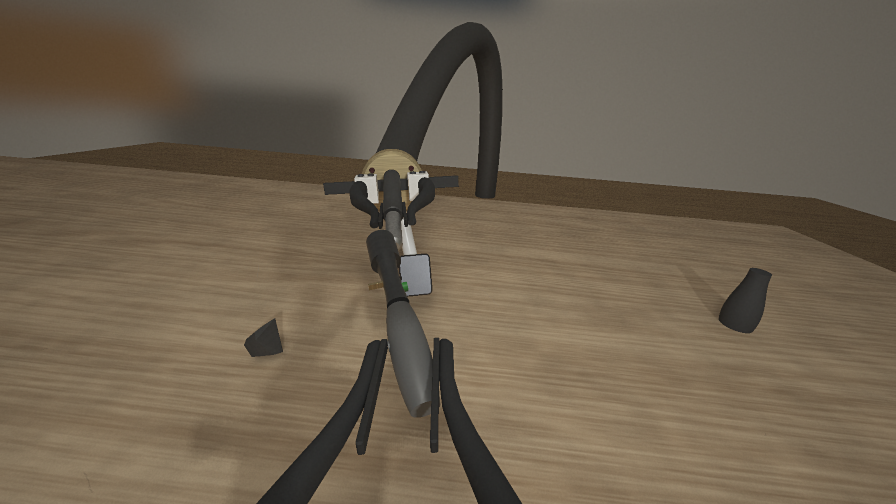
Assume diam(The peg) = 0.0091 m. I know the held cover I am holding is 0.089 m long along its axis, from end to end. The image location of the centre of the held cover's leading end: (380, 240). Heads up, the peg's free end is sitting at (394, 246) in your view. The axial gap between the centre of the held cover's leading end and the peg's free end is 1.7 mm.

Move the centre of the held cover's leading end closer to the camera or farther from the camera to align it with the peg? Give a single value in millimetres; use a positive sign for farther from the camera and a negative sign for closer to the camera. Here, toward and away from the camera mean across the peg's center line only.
5
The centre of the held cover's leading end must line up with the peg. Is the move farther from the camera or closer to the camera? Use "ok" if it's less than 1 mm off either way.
farther
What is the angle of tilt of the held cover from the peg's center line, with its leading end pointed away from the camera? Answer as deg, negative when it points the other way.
-8
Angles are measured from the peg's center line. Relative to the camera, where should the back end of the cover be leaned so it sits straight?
Toward the camera
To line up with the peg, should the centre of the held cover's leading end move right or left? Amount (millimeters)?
right, 7 mm
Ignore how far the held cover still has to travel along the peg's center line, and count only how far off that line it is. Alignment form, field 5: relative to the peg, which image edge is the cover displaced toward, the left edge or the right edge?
Left edge
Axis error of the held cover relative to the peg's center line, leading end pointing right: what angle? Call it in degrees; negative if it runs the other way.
-10
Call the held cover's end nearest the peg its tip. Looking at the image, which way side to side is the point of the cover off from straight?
Left
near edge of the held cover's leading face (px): (380, 229)
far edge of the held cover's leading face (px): (380, 251)
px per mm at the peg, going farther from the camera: 1.6
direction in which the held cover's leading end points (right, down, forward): [-0.32, -0.62, 0.72]
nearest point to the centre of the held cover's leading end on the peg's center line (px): (394, 248)
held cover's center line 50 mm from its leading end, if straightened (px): (378, 305)
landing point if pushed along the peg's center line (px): (380, 238)
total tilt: 13°
